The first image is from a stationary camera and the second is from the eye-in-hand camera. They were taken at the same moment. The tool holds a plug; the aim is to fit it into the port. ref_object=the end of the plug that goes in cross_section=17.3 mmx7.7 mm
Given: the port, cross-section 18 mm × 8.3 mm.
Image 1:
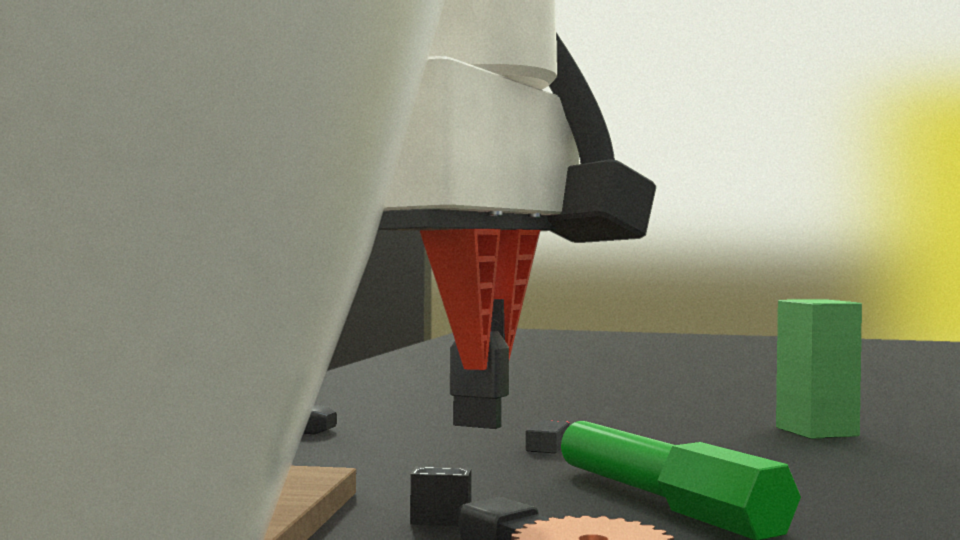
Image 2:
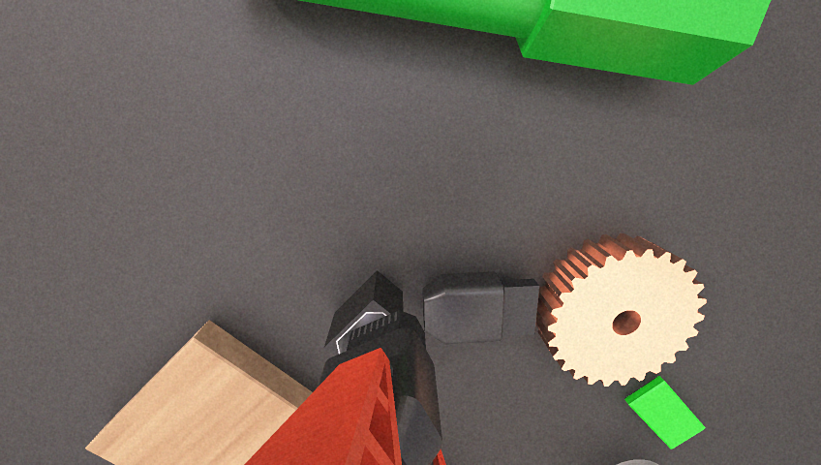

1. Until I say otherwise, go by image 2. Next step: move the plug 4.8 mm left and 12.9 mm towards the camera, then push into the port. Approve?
No. That move goes the wrong way. Roll the plug 21° counterclockwise, as seen from its tail end. Shift the plug 4.8 mm left and 12.9 mm away from the camera. Then push it straight in.
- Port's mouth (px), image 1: [441, 471]
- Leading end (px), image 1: [478, 426]
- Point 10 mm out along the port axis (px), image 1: [441, 443]
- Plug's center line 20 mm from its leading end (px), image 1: [479, 371]
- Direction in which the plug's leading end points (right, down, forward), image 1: [-0.01, 1.00, 0.00]
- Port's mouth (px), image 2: [363, 335]
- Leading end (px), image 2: [383, 333]
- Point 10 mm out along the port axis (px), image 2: [359, 359]
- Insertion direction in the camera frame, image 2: [-0.05, -0.34, 0.94]
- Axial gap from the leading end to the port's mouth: 16.0 mm
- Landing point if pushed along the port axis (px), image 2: [385, 297]
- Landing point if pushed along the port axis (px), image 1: [478, 469]
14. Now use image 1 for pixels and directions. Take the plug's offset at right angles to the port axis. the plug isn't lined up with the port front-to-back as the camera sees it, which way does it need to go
forward, toward the camera
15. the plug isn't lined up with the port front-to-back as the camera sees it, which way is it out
back, away from the camera
